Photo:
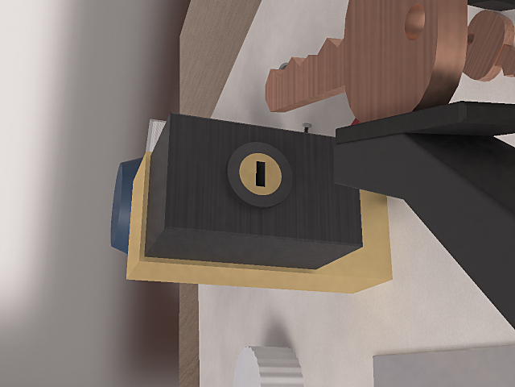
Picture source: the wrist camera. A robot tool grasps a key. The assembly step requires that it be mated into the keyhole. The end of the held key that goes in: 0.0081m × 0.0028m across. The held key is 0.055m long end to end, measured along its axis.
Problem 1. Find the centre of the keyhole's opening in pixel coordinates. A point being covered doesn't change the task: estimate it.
(260, 174)
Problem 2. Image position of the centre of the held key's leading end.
(271, 93)
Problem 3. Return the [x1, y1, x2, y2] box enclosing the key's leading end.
[265, 86, 278, 99]
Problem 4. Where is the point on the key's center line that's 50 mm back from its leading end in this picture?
(425, 25)
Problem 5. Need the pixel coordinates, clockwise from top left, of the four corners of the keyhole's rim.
(256, 161), (265, 162), (265, 187), (256, 185)
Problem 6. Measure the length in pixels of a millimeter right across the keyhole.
3.0
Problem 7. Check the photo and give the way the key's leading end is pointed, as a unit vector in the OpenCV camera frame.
[-0.33, 0.00, 0.94]
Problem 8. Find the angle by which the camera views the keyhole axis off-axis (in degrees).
28 degrees
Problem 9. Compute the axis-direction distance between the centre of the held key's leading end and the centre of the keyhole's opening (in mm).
72.8 mm
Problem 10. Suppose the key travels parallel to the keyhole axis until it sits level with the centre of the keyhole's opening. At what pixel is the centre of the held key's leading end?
(187, 204)
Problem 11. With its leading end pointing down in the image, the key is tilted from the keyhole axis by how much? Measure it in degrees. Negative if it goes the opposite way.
-18
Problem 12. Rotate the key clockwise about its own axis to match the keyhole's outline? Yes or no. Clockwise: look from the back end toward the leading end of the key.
yes
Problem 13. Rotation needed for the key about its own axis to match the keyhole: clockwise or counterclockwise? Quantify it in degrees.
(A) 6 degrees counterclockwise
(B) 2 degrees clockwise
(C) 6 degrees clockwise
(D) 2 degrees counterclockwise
C
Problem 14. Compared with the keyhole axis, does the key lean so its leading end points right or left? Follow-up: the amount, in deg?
left, 1 degree
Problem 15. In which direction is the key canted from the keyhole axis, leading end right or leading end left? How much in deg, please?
left, 1 degree
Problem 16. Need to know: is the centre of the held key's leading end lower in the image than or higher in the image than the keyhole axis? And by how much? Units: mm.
lower, 12.6 mm
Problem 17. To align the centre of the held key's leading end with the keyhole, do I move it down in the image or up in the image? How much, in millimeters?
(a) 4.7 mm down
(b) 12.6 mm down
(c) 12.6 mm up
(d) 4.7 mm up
c
